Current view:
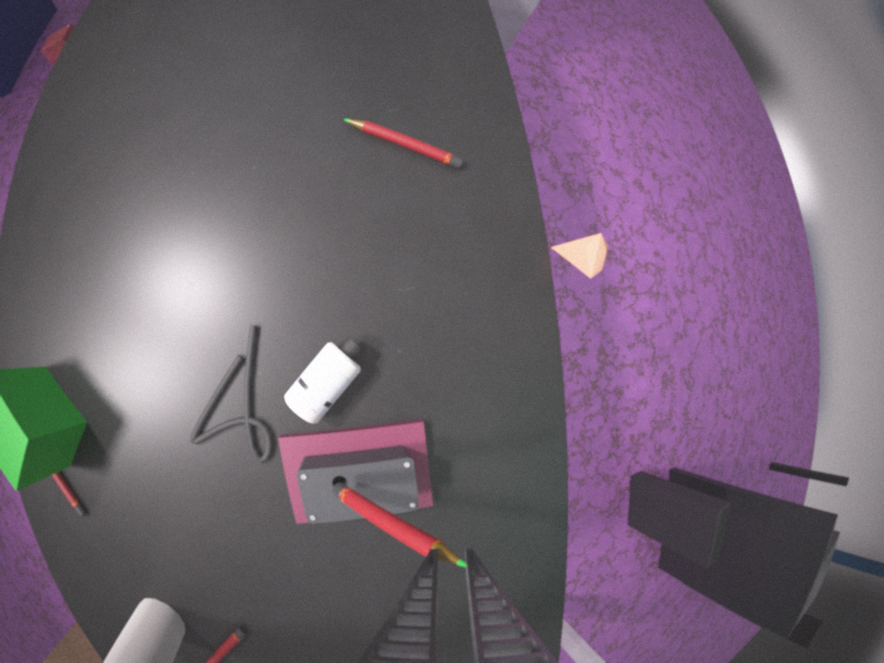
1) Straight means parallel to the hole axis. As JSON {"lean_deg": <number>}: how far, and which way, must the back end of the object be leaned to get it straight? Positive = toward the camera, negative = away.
{"lean_deg": -4}
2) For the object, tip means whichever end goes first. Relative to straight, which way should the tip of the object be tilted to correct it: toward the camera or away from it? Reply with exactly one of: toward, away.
toward
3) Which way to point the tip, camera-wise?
Toward the camera.
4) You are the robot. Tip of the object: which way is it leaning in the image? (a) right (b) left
b
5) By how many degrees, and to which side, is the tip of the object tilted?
28° to the left
